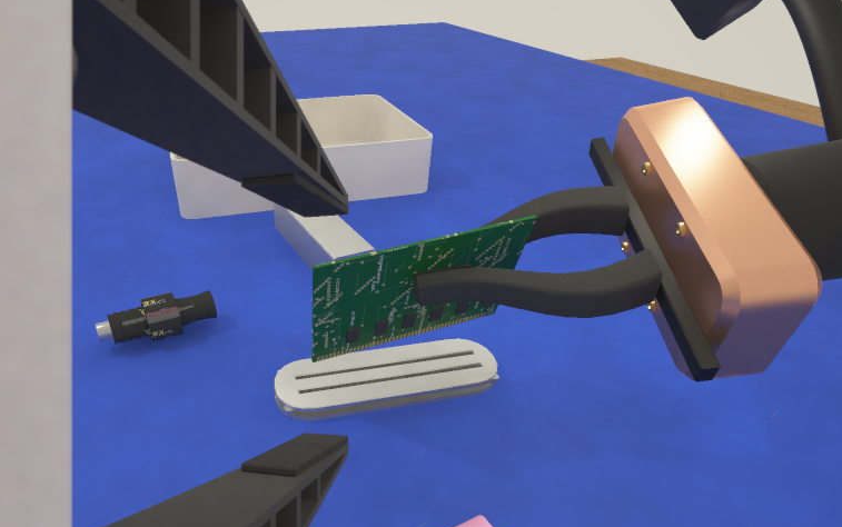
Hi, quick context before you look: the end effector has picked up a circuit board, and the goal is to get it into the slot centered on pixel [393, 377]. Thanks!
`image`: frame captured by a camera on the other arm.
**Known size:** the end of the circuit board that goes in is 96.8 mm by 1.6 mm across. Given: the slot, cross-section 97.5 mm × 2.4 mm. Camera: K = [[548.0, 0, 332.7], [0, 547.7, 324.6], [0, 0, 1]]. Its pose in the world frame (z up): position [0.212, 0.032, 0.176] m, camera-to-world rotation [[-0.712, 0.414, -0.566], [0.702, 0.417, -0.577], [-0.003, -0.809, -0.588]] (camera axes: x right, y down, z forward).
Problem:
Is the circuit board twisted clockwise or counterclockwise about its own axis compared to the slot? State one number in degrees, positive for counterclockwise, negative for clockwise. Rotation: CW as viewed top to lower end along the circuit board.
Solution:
7
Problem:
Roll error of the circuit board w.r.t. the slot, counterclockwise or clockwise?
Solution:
Counterclockwise
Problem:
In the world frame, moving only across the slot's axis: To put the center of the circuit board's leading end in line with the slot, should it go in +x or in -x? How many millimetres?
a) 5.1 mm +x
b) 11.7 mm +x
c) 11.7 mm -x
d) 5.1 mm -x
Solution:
a
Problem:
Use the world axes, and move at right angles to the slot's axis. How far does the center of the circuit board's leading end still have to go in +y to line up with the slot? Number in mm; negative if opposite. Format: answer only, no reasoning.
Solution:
-2.3
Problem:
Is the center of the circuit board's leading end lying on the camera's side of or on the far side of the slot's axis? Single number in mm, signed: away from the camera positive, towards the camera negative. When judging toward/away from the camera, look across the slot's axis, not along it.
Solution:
2.7
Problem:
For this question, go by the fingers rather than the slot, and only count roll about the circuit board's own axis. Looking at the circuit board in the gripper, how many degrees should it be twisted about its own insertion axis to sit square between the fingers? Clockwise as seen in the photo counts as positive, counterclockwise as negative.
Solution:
19°
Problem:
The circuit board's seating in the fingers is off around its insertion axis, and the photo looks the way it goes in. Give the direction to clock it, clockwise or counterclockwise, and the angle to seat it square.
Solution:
clockwise, 19°
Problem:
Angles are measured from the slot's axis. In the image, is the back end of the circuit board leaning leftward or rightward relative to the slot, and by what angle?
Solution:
Rightward, 5°
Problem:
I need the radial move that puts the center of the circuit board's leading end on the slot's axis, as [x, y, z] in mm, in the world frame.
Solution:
[5.1, -2.3, 0.0]
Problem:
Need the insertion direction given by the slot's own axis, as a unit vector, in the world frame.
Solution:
[0.00, 0.00, -1.00]
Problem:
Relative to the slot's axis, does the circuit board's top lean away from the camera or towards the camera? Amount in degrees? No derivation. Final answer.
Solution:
Towards, 17°
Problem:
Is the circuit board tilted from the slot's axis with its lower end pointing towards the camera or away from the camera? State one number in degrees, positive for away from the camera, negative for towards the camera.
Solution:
17
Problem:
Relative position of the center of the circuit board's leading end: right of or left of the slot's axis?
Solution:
Right
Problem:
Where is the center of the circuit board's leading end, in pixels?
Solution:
(406,336)
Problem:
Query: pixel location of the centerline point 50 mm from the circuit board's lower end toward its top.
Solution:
(424,266)
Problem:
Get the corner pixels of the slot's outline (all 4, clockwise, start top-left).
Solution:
(302,389), (477,363), (479,366), (302,392)
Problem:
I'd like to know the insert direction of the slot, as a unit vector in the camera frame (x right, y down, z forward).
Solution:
[0.00, 0.81, 0.59]
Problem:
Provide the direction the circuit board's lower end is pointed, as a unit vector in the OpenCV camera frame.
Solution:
[-0.04, 0.60, 0.80]
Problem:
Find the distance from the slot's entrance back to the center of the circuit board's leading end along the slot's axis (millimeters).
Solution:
25.1 mm
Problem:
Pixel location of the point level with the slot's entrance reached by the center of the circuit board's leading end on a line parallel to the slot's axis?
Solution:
(402,375)
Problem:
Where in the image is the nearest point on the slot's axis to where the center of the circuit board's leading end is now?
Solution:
(396,338)
